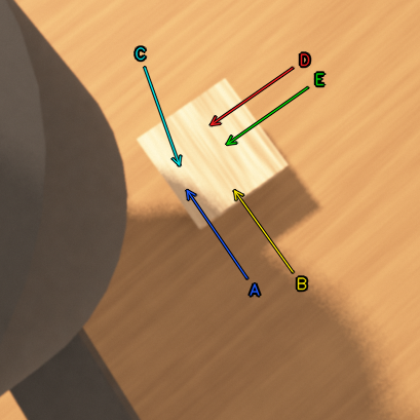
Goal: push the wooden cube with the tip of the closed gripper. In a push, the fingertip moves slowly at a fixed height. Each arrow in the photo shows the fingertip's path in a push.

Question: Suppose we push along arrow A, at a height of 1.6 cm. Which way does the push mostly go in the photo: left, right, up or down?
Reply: up

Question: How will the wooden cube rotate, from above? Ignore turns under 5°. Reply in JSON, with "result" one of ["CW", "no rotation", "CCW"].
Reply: {"result": "CW"}
